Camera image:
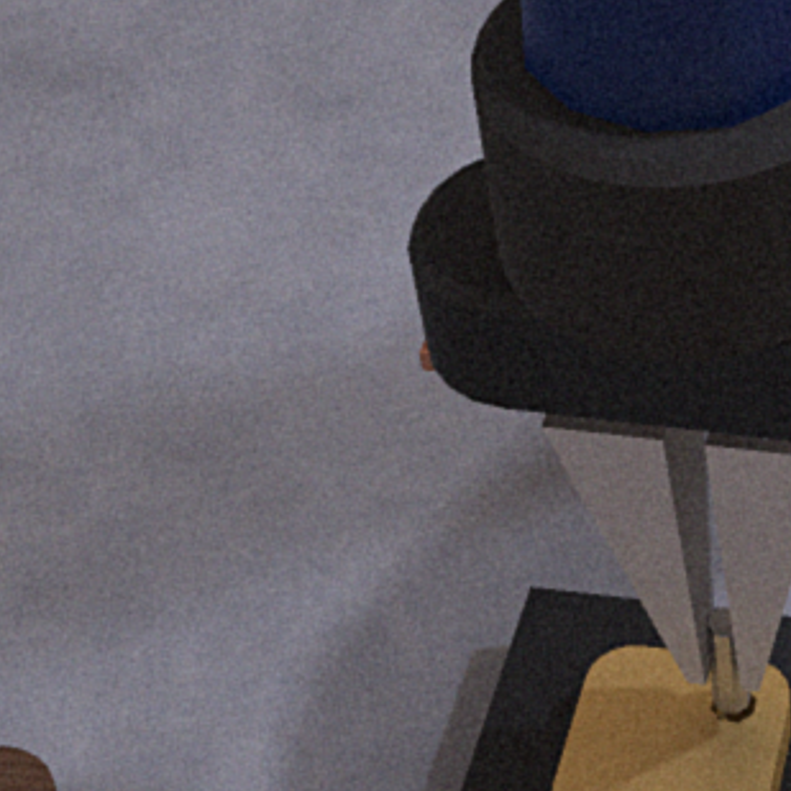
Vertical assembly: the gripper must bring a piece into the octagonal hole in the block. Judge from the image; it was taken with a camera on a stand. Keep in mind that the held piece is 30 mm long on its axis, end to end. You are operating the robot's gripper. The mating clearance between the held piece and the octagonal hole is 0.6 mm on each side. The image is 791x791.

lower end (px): (731, 699)
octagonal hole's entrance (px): (733, 704)
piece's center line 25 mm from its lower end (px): (726, 634)
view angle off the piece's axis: 36°
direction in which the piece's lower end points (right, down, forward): [0.02, 0.73, 0.68]

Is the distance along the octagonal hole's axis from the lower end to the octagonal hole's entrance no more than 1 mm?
yes
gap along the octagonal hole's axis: 0.3 mm
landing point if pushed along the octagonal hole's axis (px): (731, 699)
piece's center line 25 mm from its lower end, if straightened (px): (726, 631)

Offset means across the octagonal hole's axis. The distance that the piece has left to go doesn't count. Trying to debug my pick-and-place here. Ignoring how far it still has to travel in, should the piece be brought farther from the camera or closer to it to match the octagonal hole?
Closer

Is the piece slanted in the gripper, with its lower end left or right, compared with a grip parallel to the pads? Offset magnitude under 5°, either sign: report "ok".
ok
